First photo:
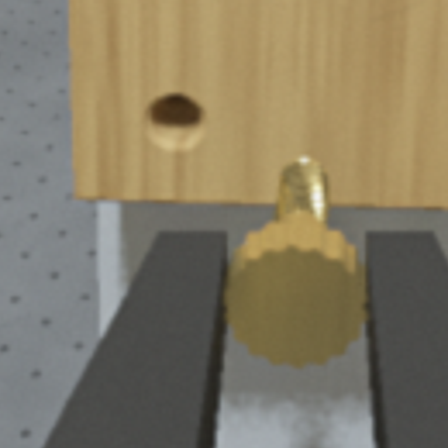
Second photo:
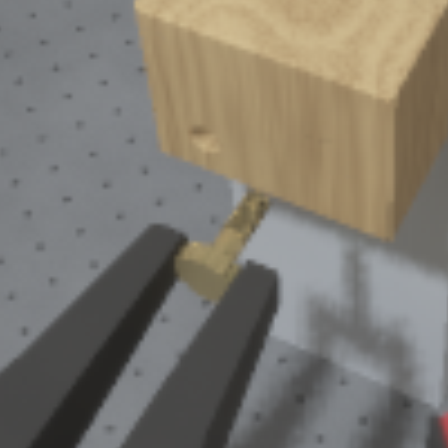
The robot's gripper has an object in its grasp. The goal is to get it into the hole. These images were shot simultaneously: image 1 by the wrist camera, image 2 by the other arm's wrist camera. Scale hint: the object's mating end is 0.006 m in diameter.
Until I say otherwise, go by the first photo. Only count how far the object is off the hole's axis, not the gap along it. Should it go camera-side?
Yes.
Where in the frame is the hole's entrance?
(175, 122)
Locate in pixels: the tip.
(303, 179)
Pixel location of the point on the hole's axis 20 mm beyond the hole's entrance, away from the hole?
(154, 222)
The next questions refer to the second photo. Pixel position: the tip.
(259, 198)
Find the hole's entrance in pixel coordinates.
(204, 139)
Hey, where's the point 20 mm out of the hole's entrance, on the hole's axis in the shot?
(157, 213)
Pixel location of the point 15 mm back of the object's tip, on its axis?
(222, 255)
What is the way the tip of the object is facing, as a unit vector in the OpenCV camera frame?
[0.51, -0.69, 0.51]
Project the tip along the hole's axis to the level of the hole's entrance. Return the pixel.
(273, 175)
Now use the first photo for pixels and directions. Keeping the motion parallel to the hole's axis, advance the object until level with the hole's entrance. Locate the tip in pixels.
(304, 150)
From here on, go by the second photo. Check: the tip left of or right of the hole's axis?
right
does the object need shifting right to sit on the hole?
no
